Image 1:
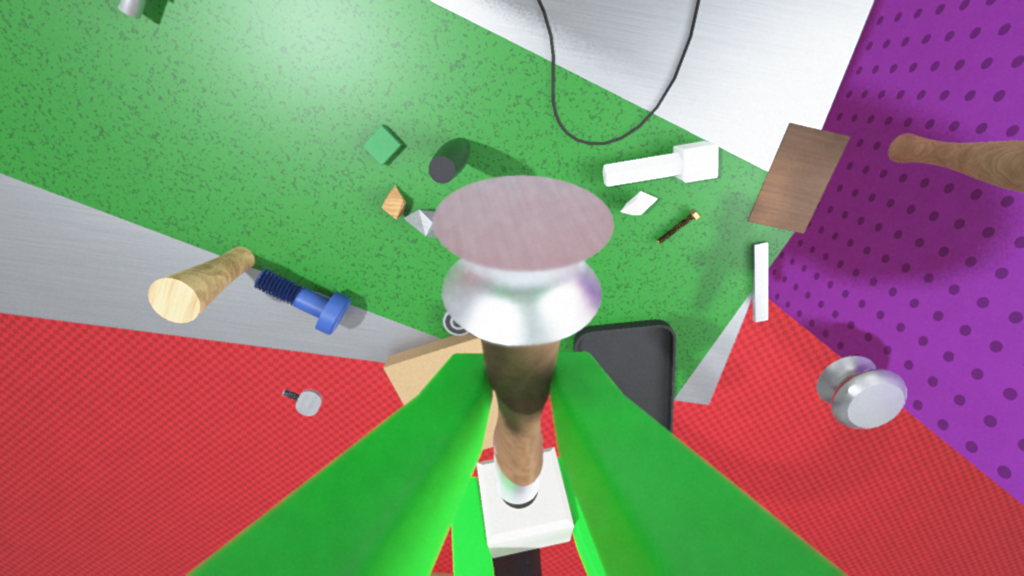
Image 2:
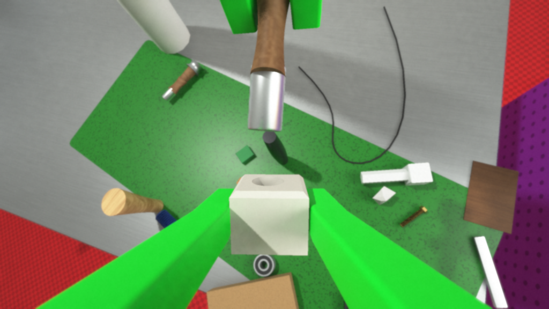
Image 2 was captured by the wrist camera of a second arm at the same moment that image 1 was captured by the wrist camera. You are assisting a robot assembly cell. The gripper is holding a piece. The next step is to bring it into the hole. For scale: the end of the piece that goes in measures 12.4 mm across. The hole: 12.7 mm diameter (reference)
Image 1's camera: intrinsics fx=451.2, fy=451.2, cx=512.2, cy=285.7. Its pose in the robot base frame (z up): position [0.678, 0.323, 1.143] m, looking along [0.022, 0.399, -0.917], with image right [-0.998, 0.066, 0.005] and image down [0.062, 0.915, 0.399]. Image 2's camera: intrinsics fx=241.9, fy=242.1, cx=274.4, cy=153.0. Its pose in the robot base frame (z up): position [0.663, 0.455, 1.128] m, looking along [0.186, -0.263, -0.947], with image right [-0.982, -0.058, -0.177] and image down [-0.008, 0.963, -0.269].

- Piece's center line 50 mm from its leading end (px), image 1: [519, 367]
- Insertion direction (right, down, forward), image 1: [0.03, 0.65, 0.76]
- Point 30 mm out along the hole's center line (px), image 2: [267, 102]
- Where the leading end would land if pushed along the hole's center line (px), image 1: [518, 503]
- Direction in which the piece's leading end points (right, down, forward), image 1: [0.00, 0.76, 0.64]
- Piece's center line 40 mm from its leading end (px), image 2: [272, 17]
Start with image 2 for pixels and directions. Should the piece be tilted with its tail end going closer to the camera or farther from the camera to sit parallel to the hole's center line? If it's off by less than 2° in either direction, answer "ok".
Closer
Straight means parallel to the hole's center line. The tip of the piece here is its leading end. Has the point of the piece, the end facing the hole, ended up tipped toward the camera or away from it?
Toward the camera
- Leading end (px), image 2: [264, 130]
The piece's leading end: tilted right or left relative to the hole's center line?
Left
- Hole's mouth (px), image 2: [268, 180]
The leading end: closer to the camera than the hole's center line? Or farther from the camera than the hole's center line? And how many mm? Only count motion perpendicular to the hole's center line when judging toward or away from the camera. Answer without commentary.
Closer, 4 mm
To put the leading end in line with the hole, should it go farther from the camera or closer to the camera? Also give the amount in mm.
Farther, 4 mm
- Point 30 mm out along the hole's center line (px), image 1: [516, 453]
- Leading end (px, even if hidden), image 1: [517, 482]
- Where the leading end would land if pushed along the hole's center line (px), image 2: [264, 184]
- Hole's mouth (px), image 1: [518, 487]
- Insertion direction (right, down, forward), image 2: [0.00, 0.98, 0.18]
